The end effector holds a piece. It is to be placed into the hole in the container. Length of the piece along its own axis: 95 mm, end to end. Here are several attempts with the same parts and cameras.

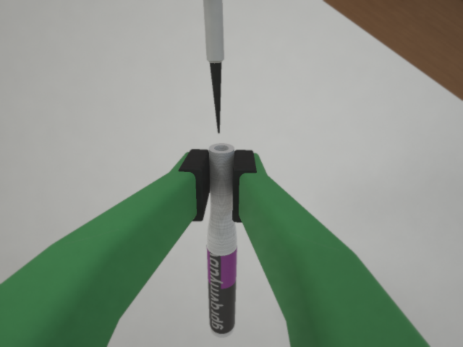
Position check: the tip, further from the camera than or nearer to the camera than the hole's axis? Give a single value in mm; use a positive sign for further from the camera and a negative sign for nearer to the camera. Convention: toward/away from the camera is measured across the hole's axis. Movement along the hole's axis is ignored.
+1.2
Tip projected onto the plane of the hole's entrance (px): x=218, y=147
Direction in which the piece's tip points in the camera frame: [0.02, 0.86, 0.50]

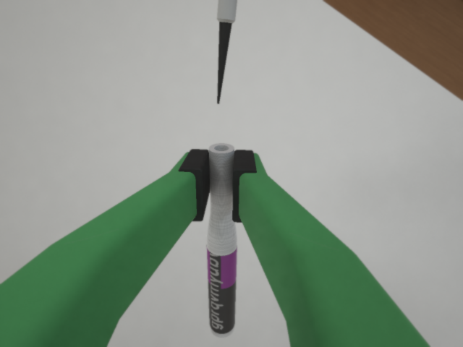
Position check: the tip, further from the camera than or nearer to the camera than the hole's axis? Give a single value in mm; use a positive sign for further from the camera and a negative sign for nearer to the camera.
-1.8
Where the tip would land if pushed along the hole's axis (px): x=218, y=149
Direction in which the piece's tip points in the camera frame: [-0.11, 0.92, 0.38]

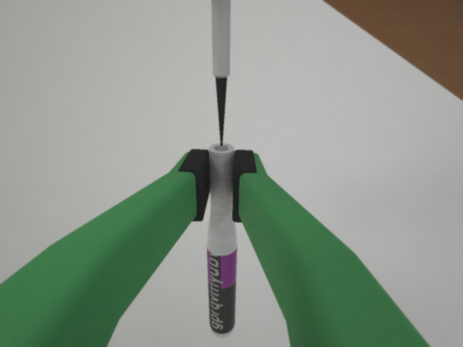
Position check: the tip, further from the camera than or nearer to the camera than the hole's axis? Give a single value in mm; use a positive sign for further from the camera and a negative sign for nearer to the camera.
0.0
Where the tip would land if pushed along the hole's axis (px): x=221, y=148
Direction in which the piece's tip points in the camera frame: [-0.01, 0.88, 0.48]
